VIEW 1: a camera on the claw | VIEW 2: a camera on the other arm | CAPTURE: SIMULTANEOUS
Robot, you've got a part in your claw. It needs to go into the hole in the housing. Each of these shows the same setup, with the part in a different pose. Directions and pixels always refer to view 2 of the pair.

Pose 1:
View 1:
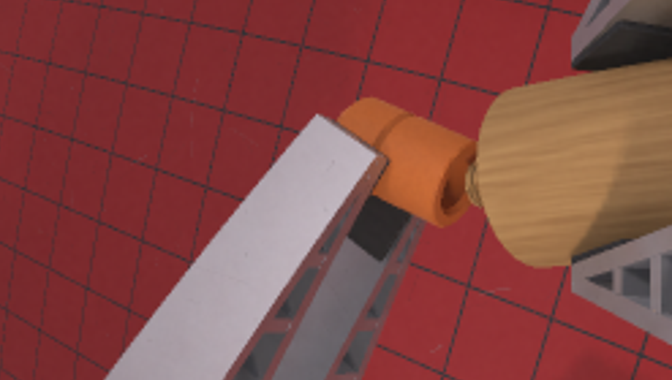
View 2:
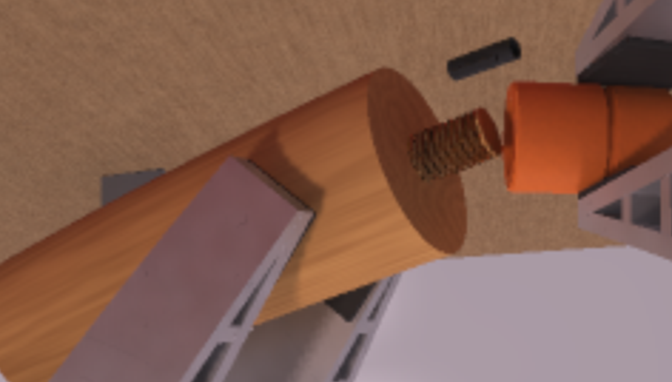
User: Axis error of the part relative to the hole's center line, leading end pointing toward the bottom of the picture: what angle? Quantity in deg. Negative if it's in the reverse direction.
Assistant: -22
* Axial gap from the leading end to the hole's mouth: 2.5 mm

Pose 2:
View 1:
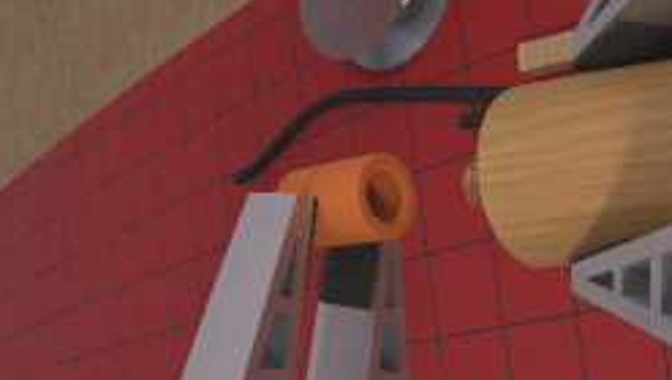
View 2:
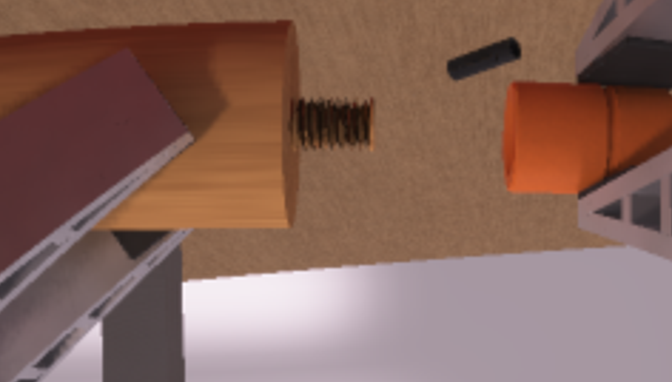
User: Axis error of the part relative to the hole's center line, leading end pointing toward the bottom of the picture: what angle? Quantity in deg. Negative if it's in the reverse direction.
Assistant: 0
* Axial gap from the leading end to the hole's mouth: 19.1 mm

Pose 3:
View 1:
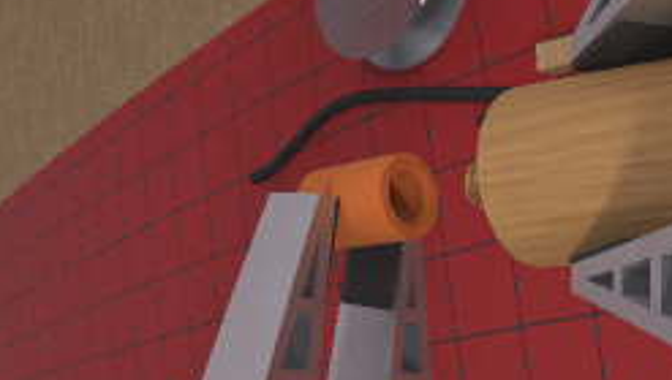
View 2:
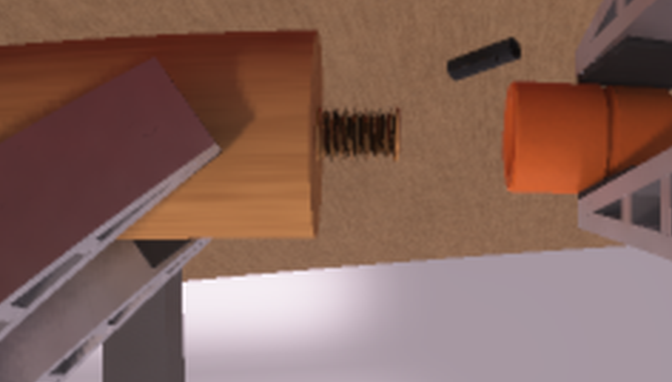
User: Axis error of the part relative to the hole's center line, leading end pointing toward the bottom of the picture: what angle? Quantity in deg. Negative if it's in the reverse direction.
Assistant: 0
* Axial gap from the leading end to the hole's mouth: 15.5 mm

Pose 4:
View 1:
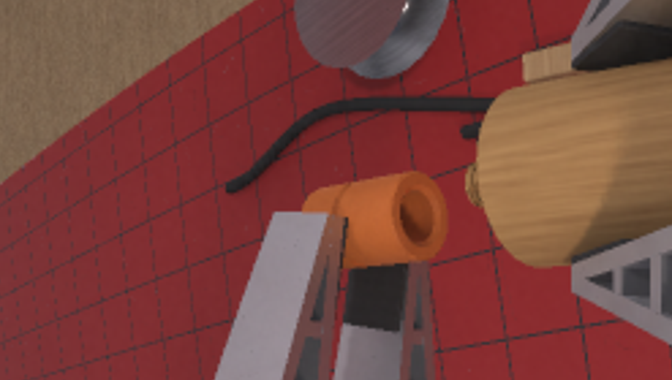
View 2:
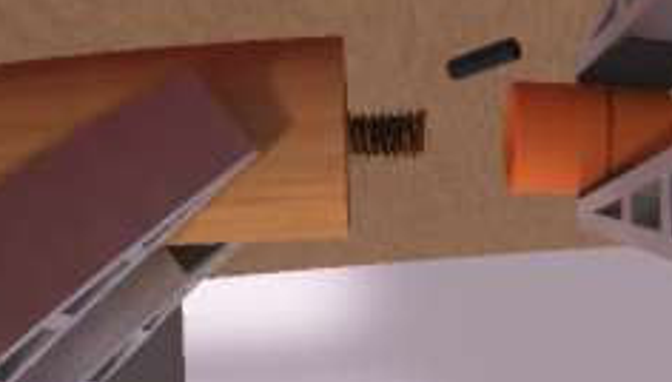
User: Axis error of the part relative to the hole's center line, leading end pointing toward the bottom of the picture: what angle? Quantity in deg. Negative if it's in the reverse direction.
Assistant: -2
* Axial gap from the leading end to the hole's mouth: 11.5 mm

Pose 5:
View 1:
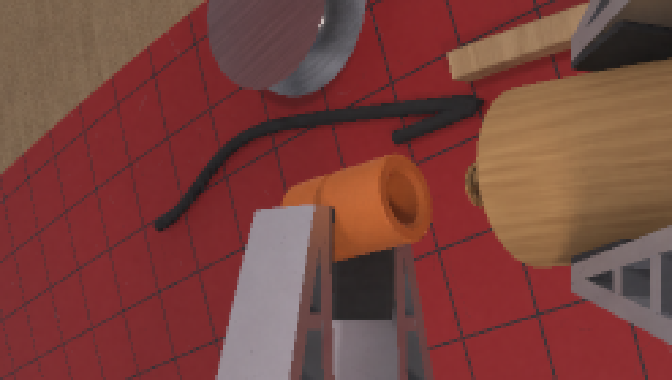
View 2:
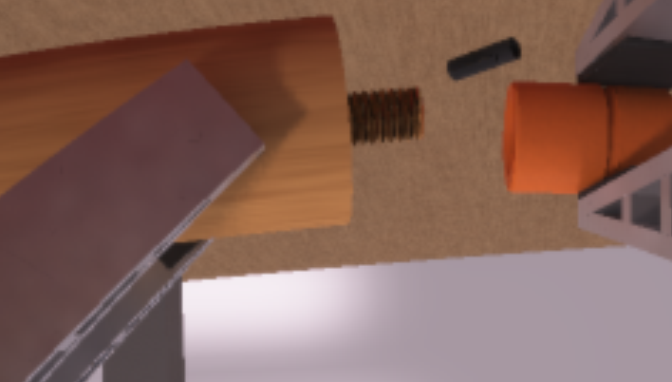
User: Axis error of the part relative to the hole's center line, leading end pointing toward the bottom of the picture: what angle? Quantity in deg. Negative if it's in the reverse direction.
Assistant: -5
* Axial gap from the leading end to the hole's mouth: 12.7 mm

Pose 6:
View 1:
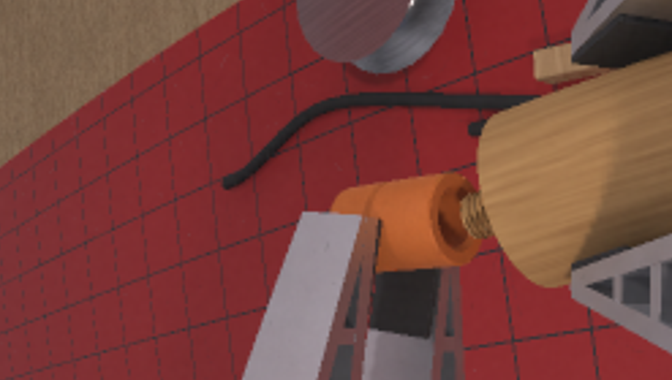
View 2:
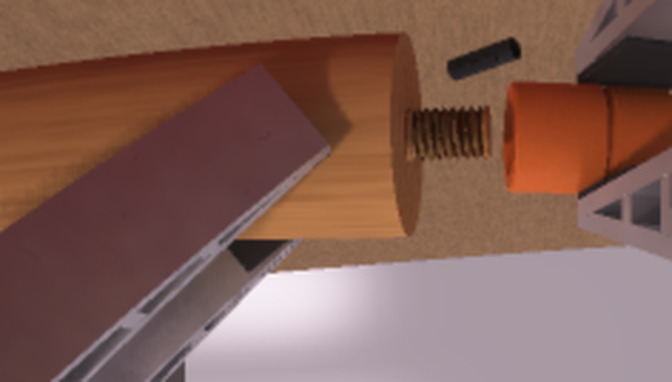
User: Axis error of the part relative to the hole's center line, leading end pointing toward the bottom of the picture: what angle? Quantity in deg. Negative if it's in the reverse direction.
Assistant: -2
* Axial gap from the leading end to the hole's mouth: 2.8 mm
